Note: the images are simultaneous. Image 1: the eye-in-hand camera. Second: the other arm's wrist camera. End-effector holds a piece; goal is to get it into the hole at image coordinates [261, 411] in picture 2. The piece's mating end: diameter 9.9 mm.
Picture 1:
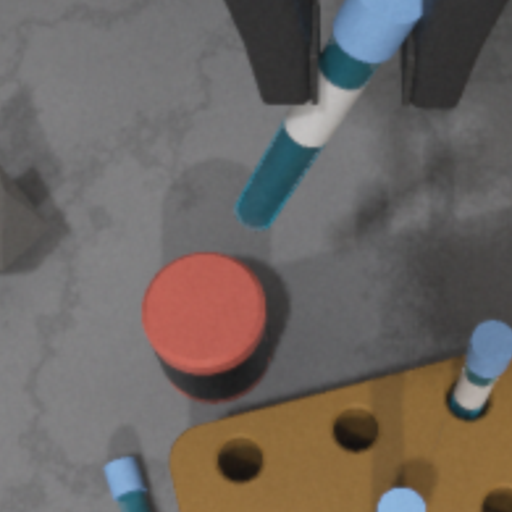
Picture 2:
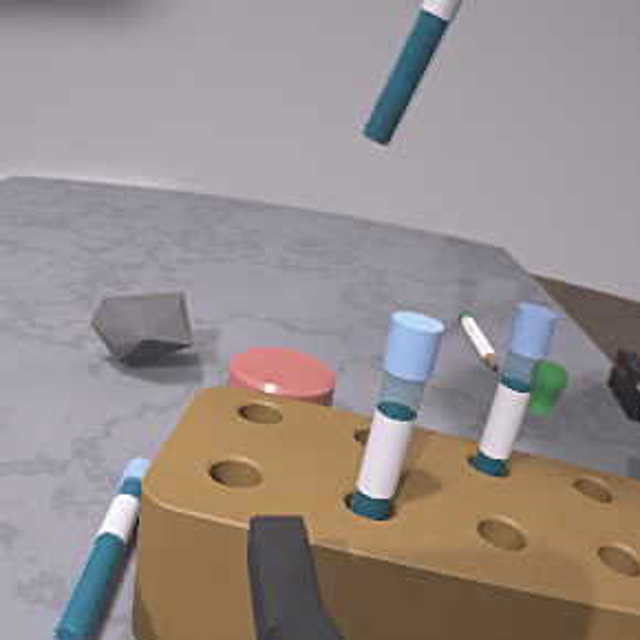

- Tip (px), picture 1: [253, 214]
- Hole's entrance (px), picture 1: [240, 458]
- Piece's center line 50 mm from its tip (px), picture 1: [318, 109]
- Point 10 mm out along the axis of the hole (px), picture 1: [237, 450]
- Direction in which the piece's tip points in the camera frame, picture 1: [-0.28, 0.31, 0.91]
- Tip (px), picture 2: [375, 138]
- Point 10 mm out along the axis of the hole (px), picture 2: [266, 381]
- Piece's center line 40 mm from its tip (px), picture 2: [430, 26]
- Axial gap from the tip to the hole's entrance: 83.0 mm
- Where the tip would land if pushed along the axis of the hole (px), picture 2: [331, 379]
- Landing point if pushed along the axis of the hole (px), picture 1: [271, 337]

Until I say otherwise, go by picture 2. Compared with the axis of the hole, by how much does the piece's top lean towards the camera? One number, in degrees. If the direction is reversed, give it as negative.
8

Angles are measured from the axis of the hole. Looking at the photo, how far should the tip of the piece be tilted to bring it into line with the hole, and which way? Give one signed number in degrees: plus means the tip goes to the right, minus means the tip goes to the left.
16°

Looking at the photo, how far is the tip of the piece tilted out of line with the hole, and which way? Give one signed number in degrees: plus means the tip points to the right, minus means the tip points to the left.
-16°

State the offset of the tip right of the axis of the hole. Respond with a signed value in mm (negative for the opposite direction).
20.5

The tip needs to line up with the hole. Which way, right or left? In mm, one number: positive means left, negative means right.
20.5

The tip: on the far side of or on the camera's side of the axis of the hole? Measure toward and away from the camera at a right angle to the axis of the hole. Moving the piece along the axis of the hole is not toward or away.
Far side

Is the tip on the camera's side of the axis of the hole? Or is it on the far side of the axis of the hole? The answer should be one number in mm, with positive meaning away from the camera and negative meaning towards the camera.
34.0

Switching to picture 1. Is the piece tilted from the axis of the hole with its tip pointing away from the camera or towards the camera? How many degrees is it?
Away, 7°

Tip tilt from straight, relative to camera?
7° away from the camera.
